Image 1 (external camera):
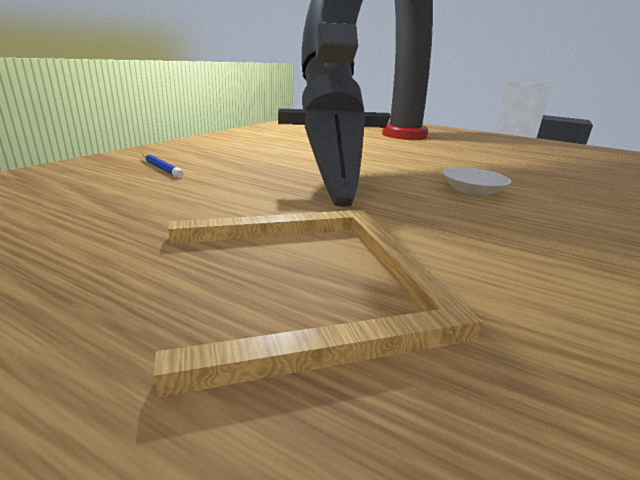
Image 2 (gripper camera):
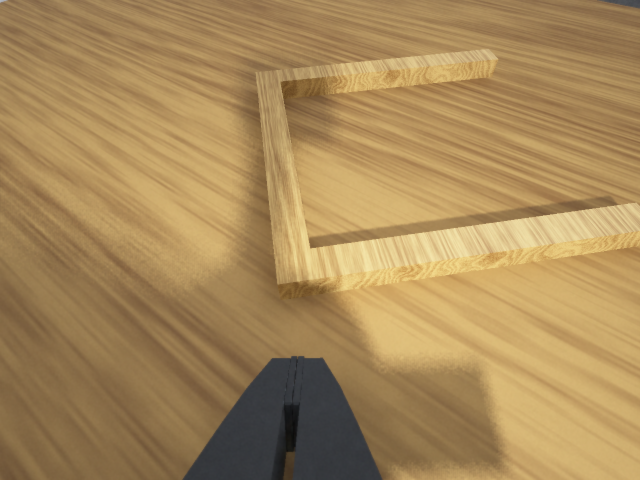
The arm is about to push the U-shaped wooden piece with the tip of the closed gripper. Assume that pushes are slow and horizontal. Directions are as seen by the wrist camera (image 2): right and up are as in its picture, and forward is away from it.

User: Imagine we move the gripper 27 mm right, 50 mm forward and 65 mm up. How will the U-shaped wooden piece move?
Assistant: It slides along with almost no turn.
